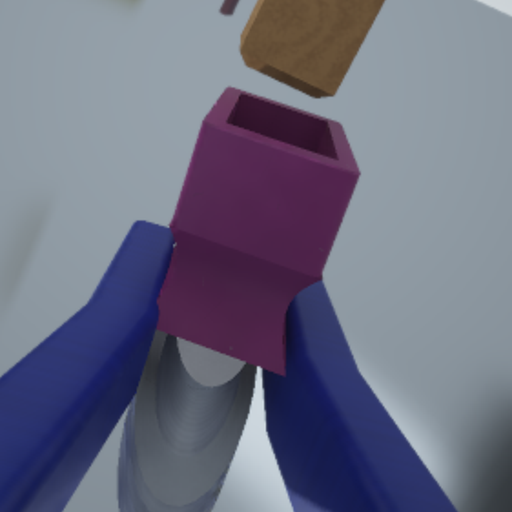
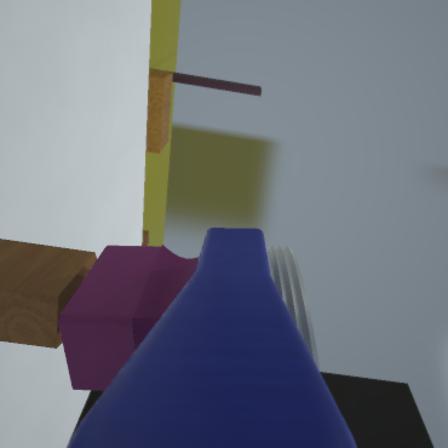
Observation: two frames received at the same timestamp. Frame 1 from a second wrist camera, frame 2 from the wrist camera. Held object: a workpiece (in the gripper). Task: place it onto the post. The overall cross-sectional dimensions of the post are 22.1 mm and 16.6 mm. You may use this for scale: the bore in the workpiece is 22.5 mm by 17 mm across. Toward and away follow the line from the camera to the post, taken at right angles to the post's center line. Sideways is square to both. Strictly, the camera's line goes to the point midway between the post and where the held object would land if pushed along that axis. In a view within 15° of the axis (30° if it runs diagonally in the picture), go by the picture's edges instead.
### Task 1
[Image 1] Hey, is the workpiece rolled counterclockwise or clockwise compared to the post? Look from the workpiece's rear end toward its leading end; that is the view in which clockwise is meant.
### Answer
Counterclockwise
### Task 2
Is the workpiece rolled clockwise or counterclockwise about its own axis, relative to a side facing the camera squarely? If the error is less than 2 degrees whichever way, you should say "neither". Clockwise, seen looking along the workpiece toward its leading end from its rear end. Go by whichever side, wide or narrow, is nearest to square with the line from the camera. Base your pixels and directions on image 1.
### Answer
Clockwise
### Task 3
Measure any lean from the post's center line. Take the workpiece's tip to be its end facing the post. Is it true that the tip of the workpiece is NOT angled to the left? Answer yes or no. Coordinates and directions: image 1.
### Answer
no
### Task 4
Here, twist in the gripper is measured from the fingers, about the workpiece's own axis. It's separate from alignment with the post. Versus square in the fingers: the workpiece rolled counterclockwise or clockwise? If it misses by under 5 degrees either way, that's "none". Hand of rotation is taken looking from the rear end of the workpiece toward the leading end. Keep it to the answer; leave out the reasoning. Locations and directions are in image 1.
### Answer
Counterclockwise
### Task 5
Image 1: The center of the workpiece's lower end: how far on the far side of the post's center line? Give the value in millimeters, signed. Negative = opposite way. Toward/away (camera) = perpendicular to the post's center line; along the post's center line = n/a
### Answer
-8.0
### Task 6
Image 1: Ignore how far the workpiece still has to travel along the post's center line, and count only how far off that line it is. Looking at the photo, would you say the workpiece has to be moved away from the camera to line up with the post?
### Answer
Yes
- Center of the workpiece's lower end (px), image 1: (283, 122)
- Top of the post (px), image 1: (277, 72)
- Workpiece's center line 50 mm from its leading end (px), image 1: (197, 370)
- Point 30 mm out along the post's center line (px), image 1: (207, 211)
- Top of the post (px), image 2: (84, 297)
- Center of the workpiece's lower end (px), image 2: (91, 310)
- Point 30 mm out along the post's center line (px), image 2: (184, 310)
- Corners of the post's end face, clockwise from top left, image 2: (98, 261), (96, 295), (67, 337), (69, 298)
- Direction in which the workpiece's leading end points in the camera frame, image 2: [-1.00, -0.02, 0.00]
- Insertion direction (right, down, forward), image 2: [-0.99, -0.15, -0.04]
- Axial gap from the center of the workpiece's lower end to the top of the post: 5.9 mm
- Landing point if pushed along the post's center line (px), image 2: (69, 307)
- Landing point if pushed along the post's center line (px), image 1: (299, 90)
